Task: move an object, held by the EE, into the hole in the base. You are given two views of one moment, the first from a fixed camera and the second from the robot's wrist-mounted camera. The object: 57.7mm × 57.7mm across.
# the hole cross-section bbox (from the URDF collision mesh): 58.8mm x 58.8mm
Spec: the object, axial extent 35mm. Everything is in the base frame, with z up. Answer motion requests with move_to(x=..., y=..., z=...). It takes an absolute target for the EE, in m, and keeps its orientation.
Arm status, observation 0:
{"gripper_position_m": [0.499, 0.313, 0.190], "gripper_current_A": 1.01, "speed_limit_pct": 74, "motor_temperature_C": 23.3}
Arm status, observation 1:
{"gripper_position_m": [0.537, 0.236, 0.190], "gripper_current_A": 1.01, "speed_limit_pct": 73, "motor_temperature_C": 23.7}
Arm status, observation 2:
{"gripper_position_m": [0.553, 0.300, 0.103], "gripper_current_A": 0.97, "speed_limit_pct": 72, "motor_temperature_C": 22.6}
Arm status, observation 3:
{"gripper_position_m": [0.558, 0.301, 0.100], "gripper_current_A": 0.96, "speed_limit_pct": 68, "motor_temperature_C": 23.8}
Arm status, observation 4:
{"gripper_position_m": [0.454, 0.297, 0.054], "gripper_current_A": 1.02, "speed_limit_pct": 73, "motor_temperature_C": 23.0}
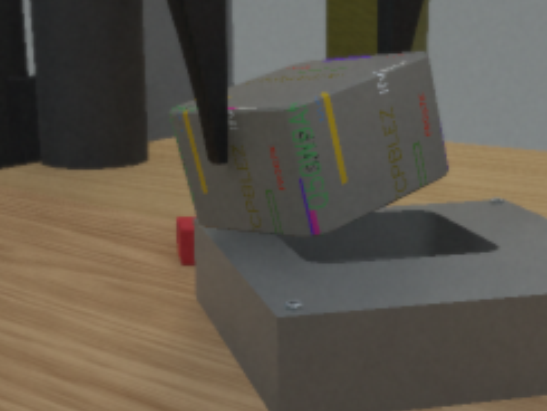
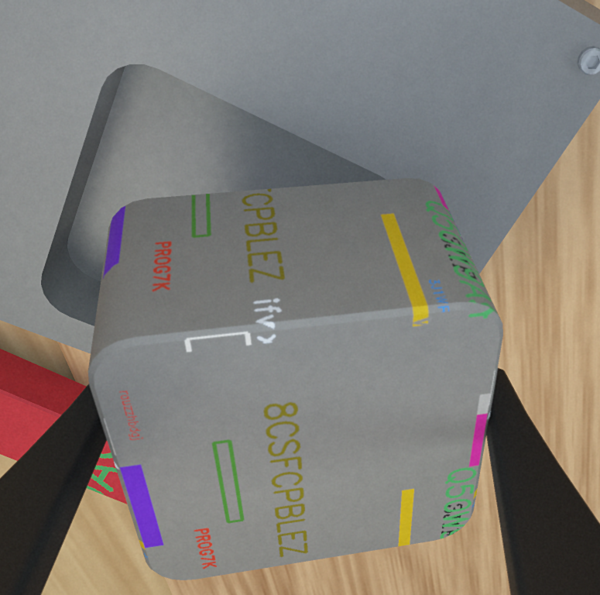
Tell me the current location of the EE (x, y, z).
[0.454, 0.297, 0.054]
